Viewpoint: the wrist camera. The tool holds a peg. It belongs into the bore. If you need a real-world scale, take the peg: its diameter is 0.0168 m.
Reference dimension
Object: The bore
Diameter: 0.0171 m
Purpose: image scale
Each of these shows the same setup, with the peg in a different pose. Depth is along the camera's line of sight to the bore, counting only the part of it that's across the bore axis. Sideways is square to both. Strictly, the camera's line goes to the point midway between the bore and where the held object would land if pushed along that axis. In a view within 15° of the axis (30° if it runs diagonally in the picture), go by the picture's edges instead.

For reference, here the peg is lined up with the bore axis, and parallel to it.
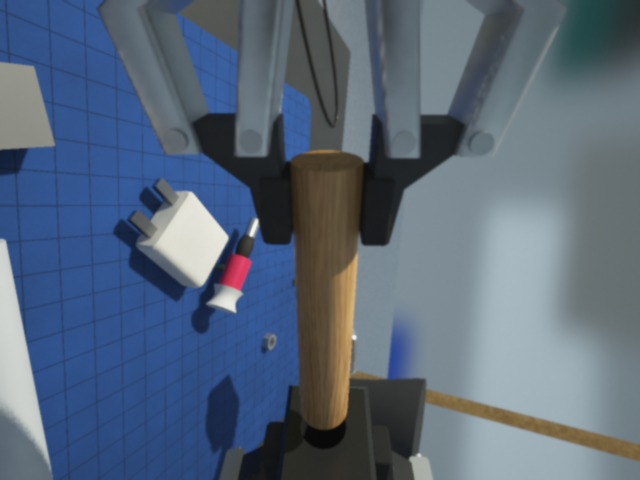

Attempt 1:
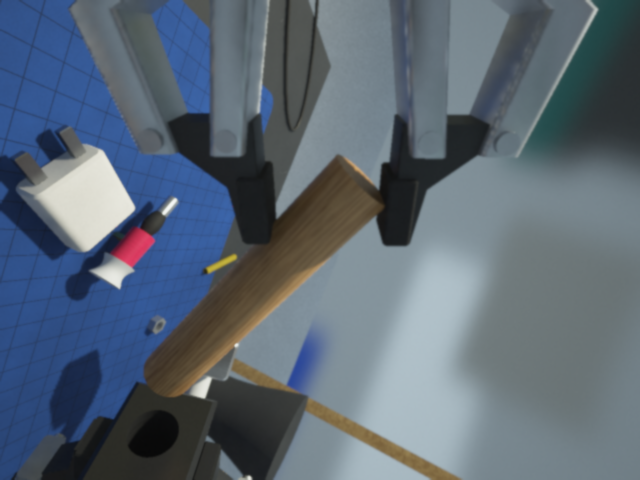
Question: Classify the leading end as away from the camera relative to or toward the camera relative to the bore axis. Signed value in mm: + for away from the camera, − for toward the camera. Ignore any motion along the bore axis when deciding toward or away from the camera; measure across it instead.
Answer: 4.2
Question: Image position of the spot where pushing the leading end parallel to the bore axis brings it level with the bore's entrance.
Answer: (159, 421)

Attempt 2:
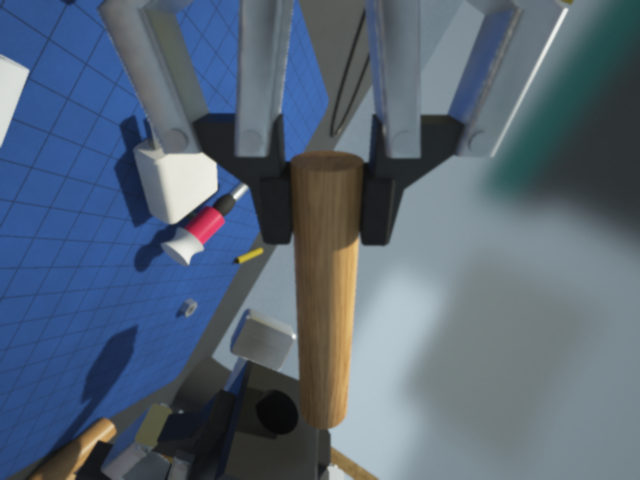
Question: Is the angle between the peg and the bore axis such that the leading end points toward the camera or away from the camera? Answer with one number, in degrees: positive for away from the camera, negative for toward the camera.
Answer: 17
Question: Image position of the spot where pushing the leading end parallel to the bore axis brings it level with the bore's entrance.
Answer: (309, 423)

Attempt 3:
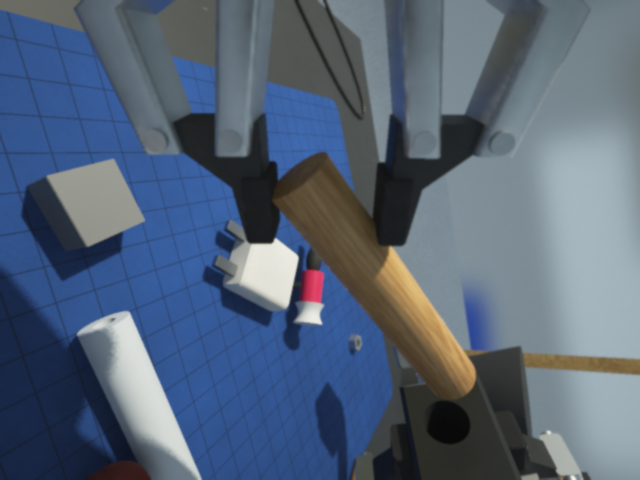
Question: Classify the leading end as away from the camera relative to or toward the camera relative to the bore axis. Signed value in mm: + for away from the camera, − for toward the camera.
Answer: 1.9
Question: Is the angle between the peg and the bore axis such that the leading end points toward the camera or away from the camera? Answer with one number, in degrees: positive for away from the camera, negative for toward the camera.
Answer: 5
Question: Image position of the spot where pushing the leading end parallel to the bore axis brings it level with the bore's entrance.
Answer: (456, 416)

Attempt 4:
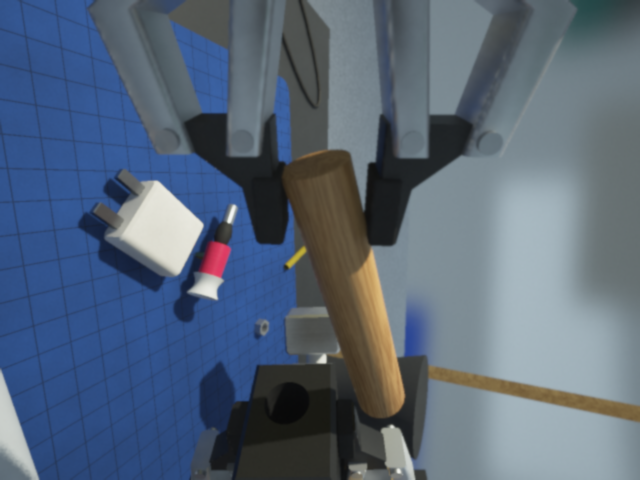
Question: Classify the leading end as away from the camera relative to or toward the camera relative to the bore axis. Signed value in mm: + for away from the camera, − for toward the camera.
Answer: -2.9
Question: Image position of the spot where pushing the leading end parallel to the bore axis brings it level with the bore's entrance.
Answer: (380, 401)

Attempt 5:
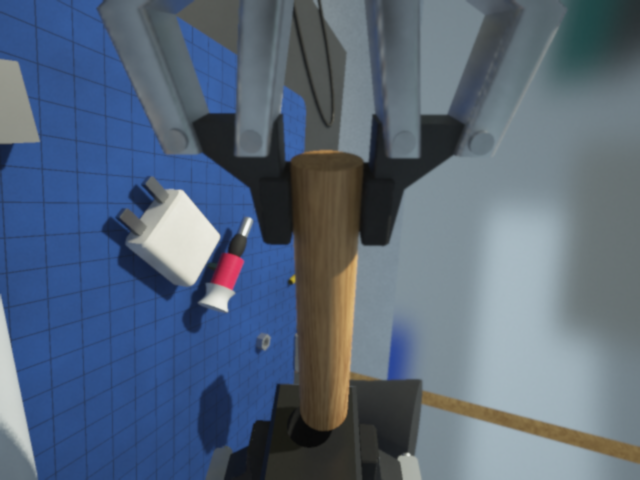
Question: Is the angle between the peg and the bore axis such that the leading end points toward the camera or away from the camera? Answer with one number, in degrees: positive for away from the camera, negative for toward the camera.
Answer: 0
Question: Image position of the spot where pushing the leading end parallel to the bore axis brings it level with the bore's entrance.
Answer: (323, 424)

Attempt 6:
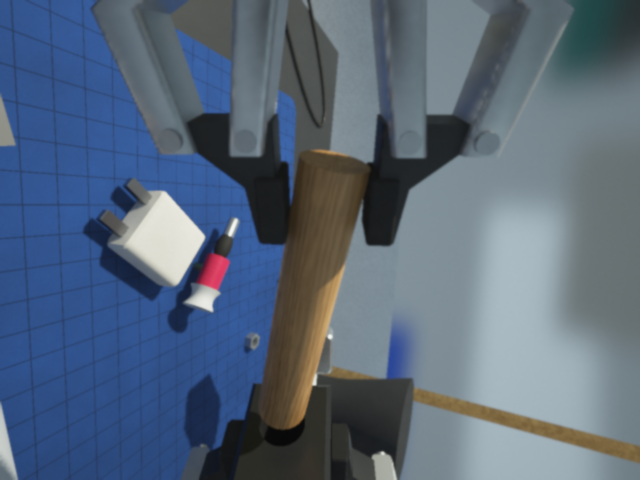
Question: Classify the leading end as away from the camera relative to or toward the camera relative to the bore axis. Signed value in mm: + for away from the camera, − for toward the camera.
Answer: -1.6
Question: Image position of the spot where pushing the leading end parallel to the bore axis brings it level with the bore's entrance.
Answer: (283, 427)

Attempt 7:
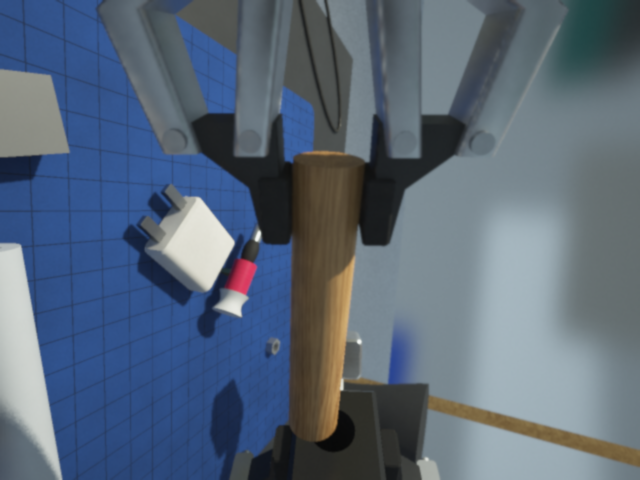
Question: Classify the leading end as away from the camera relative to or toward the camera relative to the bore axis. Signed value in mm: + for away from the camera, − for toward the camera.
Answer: -4.9
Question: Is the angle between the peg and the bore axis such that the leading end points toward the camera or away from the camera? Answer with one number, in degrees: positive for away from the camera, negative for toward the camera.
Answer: -3
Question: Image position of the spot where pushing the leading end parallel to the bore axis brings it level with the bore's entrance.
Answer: (313, 441)
